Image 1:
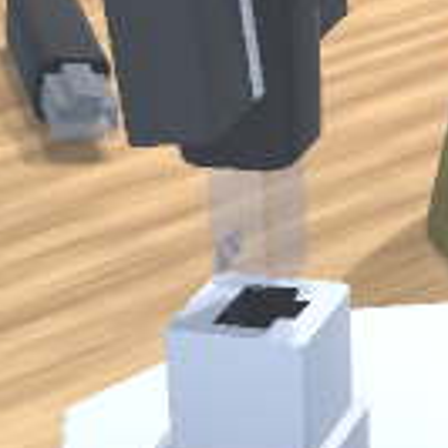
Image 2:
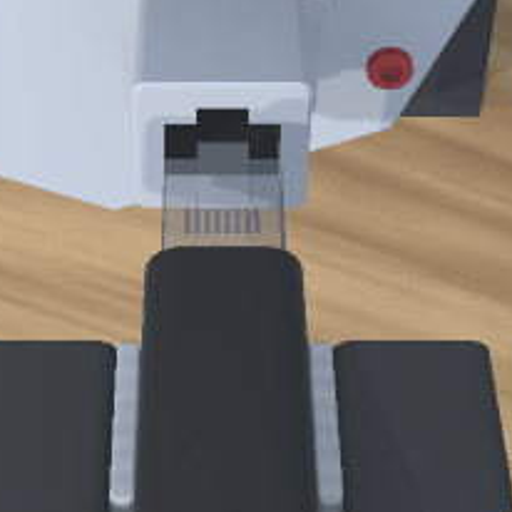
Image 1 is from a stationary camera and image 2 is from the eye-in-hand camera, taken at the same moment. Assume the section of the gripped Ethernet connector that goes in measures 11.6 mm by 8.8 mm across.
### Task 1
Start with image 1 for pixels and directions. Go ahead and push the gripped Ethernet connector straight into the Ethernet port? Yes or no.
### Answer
Yes. It's lined up and straight, so guide it straight in.
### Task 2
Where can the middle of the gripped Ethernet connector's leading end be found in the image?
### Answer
[256, 269]
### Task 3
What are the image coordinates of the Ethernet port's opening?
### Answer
[257, 306]
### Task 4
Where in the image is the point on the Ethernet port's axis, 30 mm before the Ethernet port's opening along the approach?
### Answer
[246, 62]
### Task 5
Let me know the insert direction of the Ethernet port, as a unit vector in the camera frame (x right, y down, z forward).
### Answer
[0.10, 0.86, 0.51]
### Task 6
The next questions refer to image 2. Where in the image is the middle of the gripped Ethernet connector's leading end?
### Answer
[222, 181]
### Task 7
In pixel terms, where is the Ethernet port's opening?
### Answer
[222, 150]
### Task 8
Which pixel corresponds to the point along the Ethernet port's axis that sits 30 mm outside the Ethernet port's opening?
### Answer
[224, 385]
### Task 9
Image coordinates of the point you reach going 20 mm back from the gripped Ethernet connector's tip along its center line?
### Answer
[224, 337]
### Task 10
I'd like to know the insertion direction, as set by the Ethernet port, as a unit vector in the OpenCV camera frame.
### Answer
[0.00, -0.59, 0.81]
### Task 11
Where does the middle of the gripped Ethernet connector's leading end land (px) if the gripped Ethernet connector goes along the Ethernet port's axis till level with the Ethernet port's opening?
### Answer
[222, 149]
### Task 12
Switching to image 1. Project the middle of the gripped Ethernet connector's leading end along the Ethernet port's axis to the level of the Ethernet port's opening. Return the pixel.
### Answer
[258, 306]
